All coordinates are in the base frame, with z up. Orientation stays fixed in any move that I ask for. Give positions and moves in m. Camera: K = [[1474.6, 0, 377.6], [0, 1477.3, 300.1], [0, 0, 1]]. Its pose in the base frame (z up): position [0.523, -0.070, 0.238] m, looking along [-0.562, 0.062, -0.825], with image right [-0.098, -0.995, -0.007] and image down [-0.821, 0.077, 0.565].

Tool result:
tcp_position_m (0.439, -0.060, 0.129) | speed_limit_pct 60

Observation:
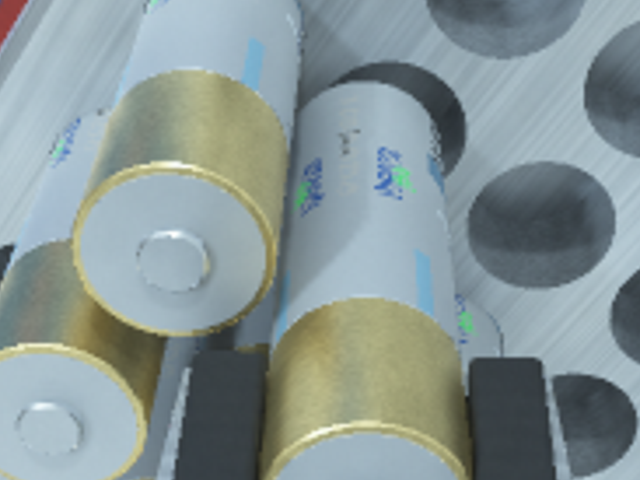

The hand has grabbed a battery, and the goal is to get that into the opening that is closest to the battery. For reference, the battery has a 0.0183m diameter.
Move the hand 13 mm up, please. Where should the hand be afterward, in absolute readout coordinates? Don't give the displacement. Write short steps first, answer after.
Now at (0.439, -0.060, 0.129)
Move by (0.000, 0.000, 0.013)
x: 0.439 + 0.000 = 0.439
y: -0.060 + 0.000 = -0.060
z: 0.129 + 0.013 = 0.142
Answer: (0.439, -0.060, 0.142)
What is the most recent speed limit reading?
60%
